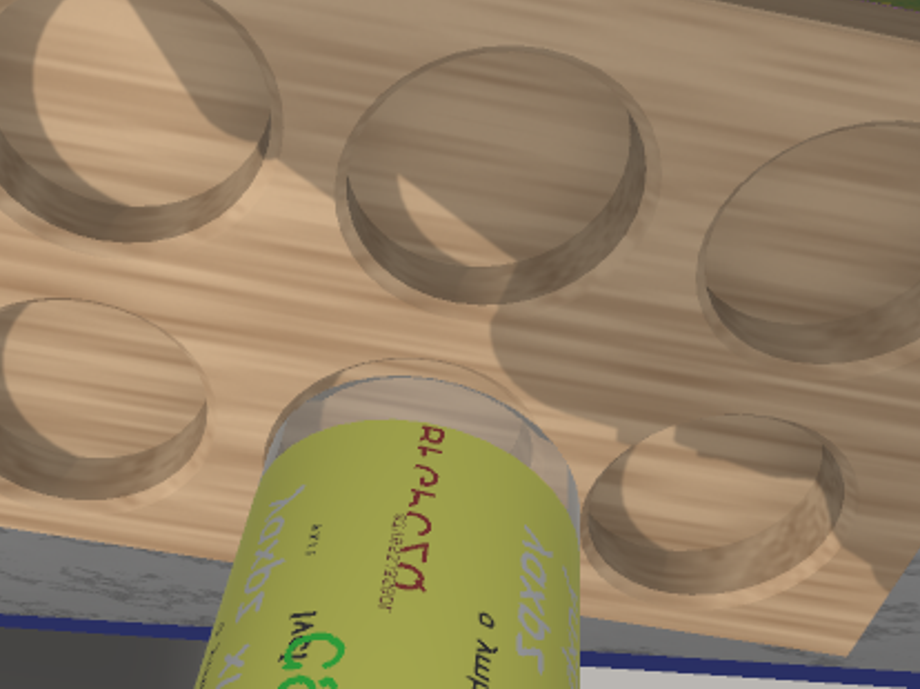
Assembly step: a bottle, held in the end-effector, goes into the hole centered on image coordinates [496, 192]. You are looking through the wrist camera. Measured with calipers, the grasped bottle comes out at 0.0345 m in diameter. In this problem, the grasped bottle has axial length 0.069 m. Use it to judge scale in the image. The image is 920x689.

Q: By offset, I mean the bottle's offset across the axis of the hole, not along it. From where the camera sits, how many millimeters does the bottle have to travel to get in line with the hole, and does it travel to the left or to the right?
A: 14.8 mm, to the right
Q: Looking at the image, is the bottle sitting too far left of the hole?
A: Yes
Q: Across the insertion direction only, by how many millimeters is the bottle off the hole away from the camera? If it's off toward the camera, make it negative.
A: +11.6 mm
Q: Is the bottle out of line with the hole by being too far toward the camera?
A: No
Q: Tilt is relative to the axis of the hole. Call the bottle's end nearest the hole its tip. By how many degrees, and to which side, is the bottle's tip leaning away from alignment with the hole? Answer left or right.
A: 11 degrees, right
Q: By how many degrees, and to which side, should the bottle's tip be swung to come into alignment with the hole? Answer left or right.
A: 11 degrees, left
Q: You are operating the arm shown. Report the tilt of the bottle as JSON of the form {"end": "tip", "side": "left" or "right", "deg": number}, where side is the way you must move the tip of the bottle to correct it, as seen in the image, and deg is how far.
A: {"end": "tip", "side": "left", "deg": 11}
